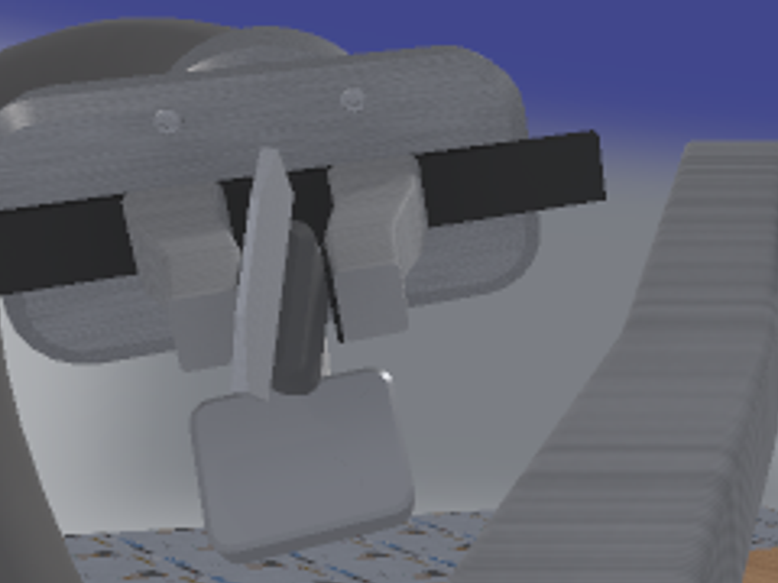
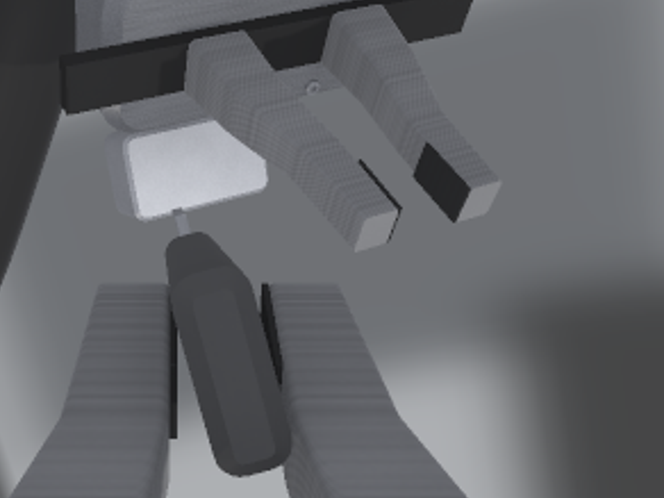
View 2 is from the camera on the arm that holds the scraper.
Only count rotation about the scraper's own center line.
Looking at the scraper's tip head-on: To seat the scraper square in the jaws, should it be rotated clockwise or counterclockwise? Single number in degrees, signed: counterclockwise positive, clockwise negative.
16
